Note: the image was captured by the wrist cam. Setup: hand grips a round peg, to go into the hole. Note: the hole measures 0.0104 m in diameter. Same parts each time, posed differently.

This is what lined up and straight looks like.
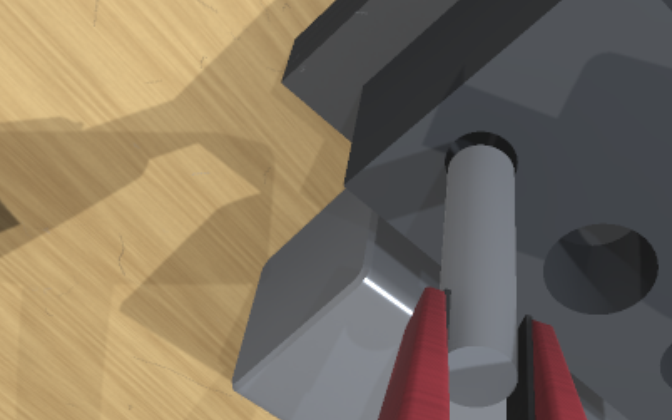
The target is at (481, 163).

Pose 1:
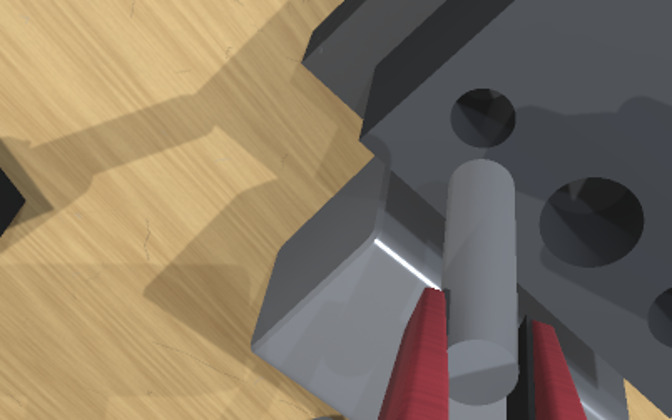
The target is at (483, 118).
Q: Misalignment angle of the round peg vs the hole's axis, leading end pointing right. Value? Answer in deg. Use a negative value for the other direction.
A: 0
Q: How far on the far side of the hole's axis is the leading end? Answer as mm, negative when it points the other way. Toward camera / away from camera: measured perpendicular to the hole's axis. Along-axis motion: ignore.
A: 0.0
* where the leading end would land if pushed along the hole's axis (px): (483, 118)
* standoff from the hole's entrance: 22.5 mm

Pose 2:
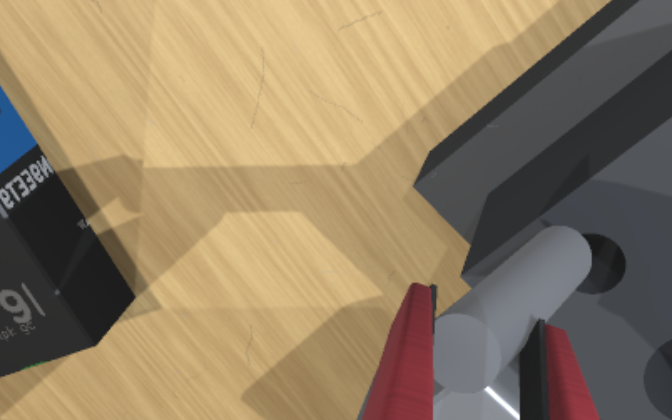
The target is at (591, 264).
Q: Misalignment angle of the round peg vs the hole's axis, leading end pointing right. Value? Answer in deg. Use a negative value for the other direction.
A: 12
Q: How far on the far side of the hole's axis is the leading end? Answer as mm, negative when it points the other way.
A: -3.4
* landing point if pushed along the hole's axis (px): (563, 239)
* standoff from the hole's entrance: 5.5 mm

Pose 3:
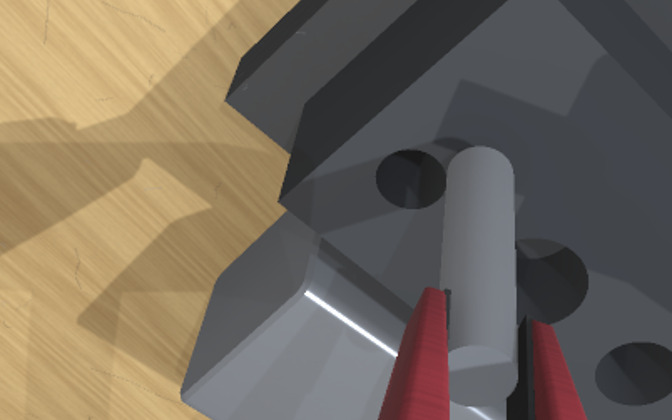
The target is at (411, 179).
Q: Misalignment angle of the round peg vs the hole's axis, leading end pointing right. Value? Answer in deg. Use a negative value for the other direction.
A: 0
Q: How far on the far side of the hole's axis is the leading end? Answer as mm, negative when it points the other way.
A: -5.0
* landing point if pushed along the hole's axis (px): (480, 155)
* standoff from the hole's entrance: 5.2 mm

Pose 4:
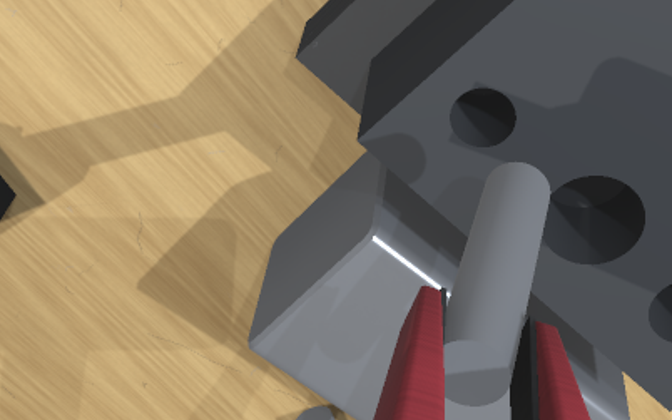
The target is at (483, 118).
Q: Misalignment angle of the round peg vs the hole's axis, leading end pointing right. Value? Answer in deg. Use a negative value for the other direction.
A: 9
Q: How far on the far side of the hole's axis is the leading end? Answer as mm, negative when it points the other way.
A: 0.8
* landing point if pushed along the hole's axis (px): (513, 122)
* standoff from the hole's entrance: 20.8 mm

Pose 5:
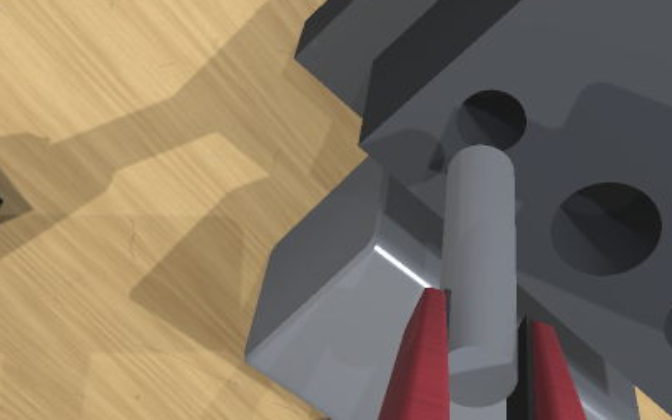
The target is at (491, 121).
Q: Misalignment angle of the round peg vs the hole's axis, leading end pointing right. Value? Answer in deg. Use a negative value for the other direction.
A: 1
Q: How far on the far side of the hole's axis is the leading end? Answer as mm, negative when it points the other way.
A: 2.0
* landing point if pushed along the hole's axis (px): (480, 133)
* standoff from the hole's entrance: 11.7 mm

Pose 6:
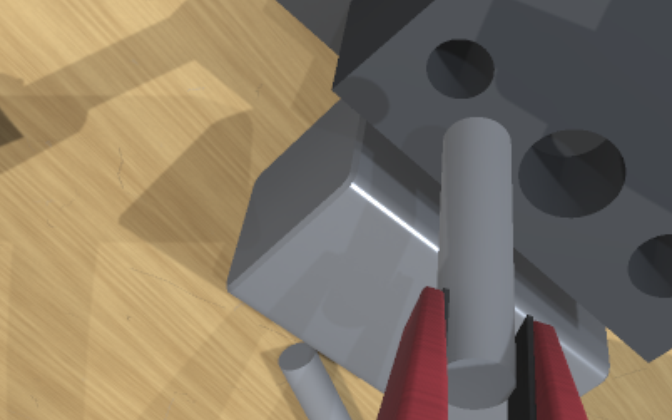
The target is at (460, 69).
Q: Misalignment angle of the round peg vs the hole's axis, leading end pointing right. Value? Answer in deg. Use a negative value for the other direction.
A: -1
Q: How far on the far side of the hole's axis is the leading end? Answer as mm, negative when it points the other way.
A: -1.0
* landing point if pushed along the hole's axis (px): (479, 64)
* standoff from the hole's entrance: 21.7 mm

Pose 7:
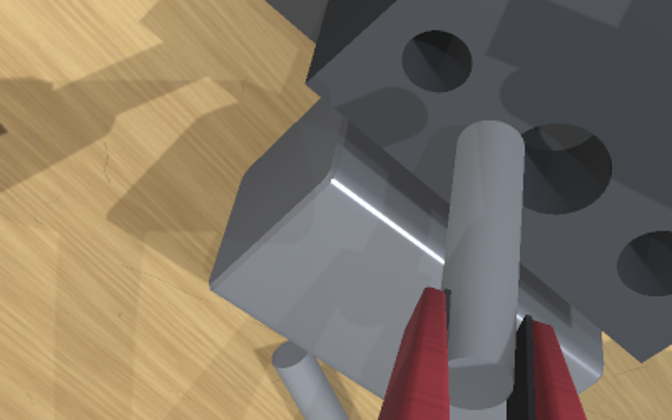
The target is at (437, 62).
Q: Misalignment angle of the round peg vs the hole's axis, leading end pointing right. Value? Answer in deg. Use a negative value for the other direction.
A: 1
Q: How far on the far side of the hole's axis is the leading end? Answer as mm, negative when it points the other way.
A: 2.6
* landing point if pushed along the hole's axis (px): (493, 82)
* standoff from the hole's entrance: 17.0 mm
